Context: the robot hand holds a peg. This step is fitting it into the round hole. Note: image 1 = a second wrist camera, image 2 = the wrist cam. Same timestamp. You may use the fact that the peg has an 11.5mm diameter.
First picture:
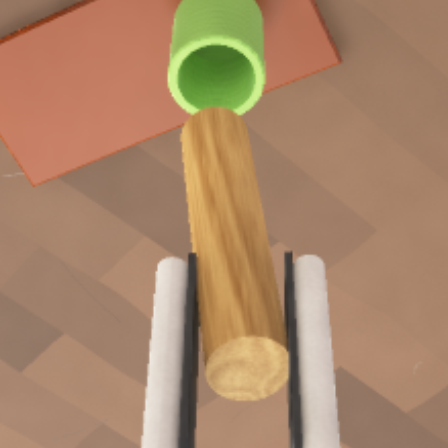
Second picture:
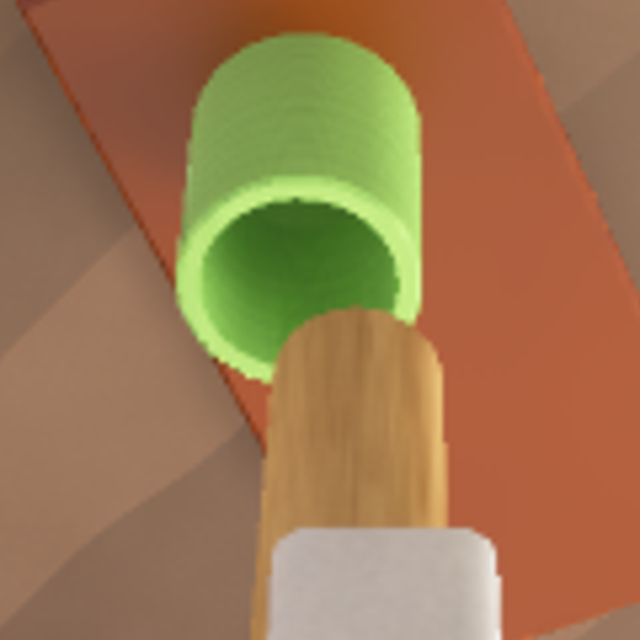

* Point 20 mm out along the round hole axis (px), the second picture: x=292, y=443
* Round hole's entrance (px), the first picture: x=216, y=79
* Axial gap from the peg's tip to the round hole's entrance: 12.5 mm
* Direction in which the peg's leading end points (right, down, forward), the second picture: [0.01, -0.56, 0.83]
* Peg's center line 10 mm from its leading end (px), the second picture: x=355, y=455
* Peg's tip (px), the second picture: x=357, y=384
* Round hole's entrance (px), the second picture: x=299, y=285
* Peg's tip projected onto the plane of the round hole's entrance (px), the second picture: x=358, y=287
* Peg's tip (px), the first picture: x=214, y=135
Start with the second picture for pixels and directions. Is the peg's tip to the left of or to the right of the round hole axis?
Right
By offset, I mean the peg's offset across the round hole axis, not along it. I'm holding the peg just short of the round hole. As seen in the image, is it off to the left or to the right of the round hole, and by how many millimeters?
To the right, 4.2 mm
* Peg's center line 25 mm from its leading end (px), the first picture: x=226, y=218
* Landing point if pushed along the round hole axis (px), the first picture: x=215, y=99
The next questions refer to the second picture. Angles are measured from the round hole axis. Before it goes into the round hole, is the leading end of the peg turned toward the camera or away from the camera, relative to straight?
away
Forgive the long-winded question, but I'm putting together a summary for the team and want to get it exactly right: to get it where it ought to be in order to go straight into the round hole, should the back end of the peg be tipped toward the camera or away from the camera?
Away
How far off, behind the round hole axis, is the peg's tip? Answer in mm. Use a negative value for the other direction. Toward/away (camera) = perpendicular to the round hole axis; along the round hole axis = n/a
0.1
